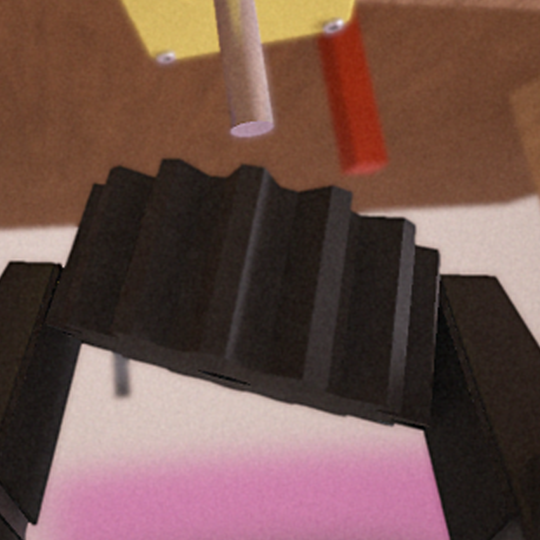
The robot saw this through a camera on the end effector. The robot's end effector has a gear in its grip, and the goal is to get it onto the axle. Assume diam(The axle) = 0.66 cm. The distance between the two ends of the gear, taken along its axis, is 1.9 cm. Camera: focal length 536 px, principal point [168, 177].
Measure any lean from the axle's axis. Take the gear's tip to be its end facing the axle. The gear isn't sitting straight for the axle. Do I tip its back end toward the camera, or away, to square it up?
Away
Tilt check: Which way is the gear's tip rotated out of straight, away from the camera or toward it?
The tip is rotated 11° away from the camera.
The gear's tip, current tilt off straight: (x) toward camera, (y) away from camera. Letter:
y
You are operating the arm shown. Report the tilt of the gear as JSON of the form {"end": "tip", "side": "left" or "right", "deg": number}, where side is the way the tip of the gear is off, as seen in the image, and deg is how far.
{"end": "tip", "side": "right", "deg": 18}
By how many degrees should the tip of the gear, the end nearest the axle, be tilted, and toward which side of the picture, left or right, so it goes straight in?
18° to the left
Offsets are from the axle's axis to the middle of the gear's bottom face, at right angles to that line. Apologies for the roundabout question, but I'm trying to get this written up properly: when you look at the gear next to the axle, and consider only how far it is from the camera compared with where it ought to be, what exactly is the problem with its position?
It's too close to the camera
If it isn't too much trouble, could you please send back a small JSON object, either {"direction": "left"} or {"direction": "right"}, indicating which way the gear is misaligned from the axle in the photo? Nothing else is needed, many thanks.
{"direction": "left"}
